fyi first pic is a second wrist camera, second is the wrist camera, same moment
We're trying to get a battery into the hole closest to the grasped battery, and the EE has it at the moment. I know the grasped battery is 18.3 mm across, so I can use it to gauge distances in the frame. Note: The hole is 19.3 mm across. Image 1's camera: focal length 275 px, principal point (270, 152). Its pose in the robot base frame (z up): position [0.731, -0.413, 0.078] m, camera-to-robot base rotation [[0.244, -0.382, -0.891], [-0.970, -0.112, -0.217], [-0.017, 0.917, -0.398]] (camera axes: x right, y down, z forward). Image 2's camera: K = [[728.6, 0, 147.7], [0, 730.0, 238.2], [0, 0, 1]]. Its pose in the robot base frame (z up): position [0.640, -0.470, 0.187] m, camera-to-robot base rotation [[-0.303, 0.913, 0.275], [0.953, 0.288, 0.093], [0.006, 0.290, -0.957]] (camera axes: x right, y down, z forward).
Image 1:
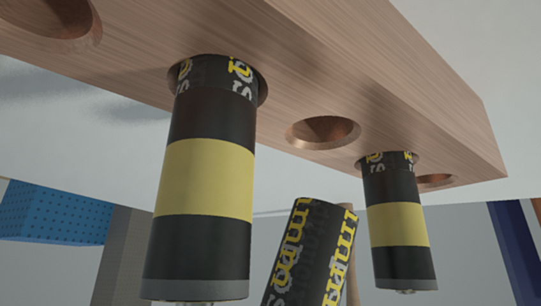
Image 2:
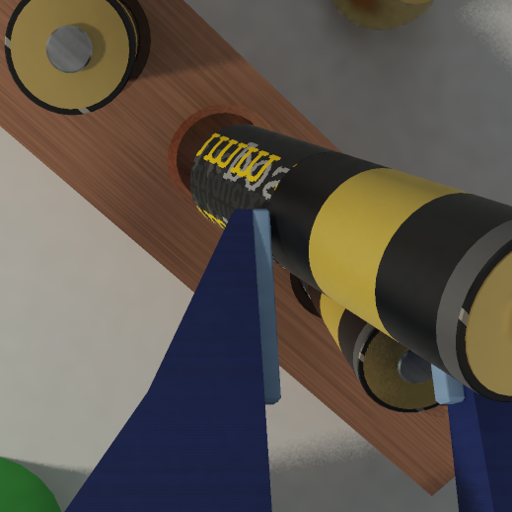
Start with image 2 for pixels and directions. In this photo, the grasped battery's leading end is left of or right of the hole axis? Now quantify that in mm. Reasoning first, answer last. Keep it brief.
Tip at (237, 175), hole at (223, 161)
Gap along the axis ≈ 22.6 mm
Pushed straight in, it lands at (223, 153)
Its miss has a component of 0.0 px right
Scale that way ≈ 4.87 px/mm
Offset = 0.0 / 4.87 = 0.0 mm
So: 0.0 mm

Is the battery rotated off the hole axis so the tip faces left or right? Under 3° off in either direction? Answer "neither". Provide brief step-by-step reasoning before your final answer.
Tip at (237, 175)
50 mm back along its center line: (430, 266)
If it were straight, that would be at (293, 270)
The difference has a component of 144.3 px right
At about 8.96 px/mm, that's 144.3 / 8.96 = 16.1 mm
Its back end leans asin(16.1 / 50) = 19° that way, so its tip points left
So: Left

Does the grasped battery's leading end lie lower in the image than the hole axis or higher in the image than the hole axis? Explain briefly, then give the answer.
Tip at (237, 175), hole at (223, 161)
Gap along the axis ≈ 22.6 mm
Pushed straight in, it lands at (223, 153)
Its miss has a component of 8.2 px up in the image
Scale that way ≈ 4.83 px/mm
Offset = 8.2 / 4.83 = 1.7 mm
So: Higher

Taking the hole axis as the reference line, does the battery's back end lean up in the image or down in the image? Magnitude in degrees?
1° down
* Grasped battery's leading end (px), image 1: (326, 209)
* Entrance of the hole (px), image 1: (322, 135)
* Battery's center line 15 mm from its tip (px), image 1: (310, 263)
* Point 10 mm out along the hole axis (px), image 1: (324, 165)
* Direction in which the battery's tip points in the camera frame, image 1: [0.34, -0.87, 0.37]
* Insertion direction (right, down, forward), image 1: [0.02, -0.92, 0.40]
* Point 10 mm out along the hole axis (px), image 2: (229, 171)
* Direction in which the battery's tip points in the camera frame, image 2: [-0.33, -0.28, 0.90]
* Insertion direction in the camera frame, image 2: [-0.01, -0.29, 0.96]
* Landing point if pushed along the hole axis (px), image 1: (321, 137)
